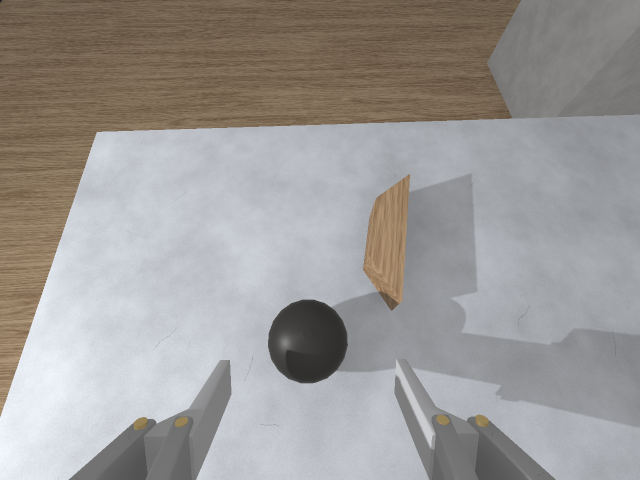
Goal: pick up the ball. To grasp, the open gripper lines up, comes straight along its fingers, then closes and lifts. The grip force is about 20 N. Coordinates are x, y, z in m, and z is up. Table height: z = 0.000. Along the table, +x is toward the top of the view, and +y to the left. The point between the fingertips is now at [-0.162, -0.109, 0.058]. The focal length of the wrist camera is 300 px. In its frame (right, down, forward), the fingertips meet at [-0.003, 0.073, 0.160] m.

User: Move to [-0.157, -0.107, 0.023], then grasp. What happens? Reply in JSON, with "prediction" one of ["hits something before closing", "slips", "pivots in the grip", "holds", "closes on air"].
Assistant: {"prediction": "holds"}

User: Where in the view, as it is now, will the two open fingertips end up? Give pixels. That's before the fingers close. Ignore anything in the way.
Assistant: [241, 370] and [377, 369]

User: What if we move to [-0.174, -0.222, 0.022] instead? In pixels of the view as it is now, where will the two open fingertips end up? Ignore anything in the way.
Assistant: [422, 400] and [560, 399]

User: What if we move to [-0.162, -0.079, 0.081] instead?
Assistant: [152, 376] and [342, 375]
